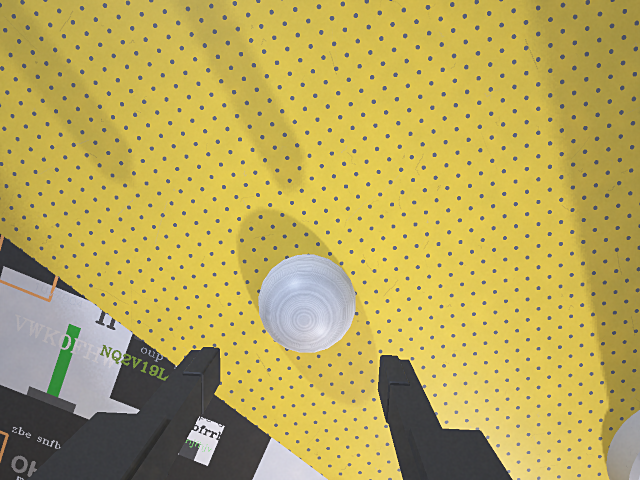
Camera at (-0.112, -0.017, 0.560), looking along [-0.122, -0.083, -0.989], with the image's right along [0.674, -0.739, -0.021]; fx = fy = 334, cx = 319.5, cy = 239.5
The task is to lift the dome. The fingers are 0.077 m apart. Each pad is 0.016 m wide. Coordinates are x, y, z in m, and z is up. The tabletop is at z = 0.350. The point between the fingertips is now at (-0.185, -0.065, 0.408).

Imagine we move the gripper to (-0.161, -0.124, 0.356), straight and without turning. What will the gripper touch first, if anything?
The dome
